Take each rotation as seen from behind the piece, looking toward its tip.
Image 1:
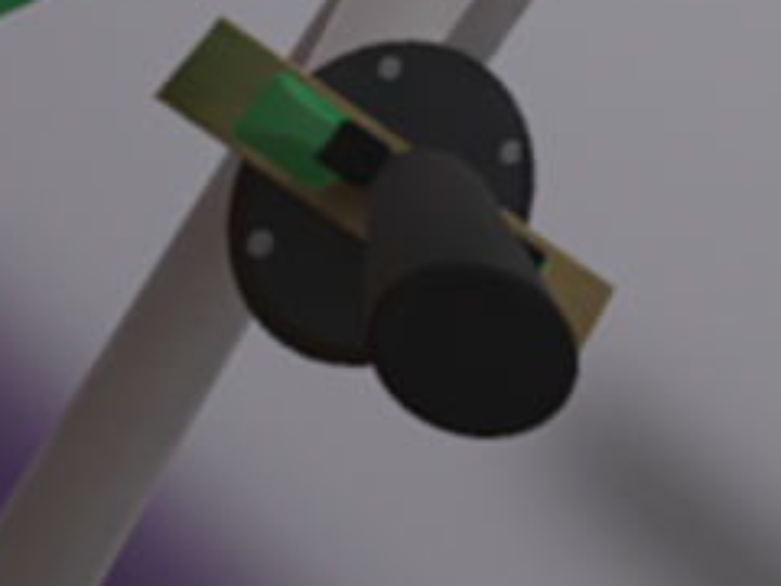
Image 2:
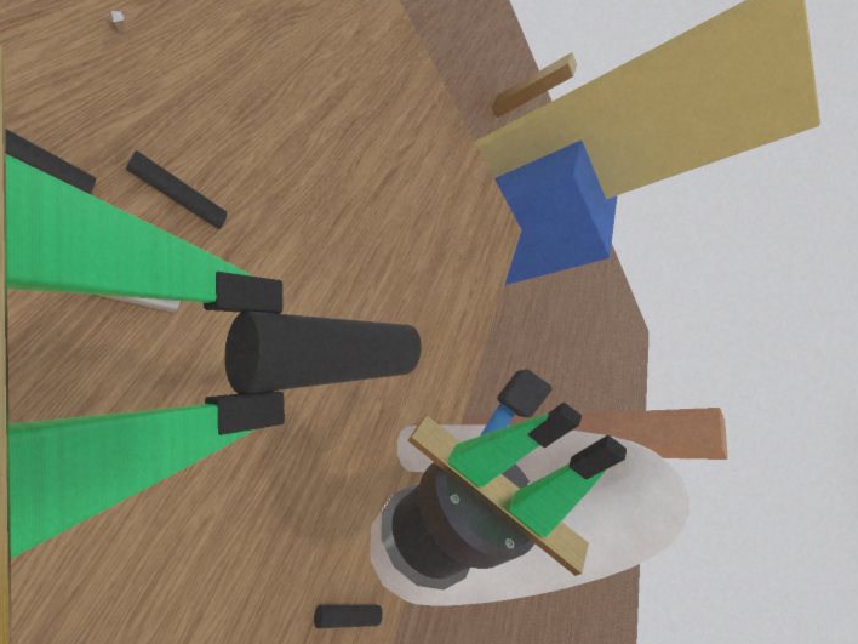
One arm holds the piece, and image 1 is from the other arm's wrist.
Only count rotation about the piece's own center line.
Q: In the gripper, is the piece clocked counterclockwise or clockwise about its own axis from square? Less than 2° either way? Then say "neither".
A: Clockwise

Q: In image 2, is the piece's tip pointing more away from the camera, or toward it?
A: Away
